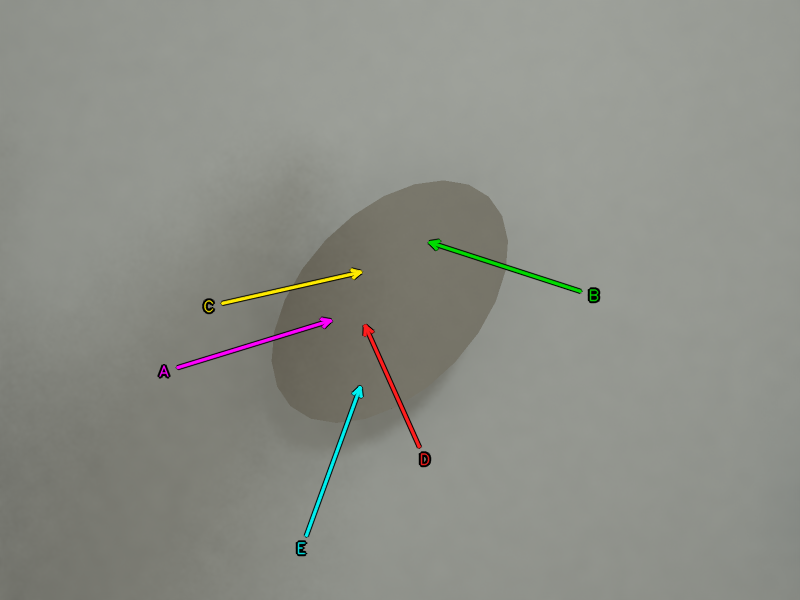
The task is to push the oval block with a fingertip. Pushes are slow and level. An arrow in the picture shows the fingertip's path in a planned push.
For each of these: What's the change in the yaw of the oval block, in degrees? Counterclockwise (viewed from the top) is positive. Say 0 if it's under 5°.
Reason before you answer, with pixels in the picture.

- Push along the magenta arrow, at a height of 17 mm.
Center of mass: (391, 302)
Path: (177, 367) to (330, 320)
The line of the push goes through the center of mass.
That leaves almost no lever to turn it.
Answer: 0
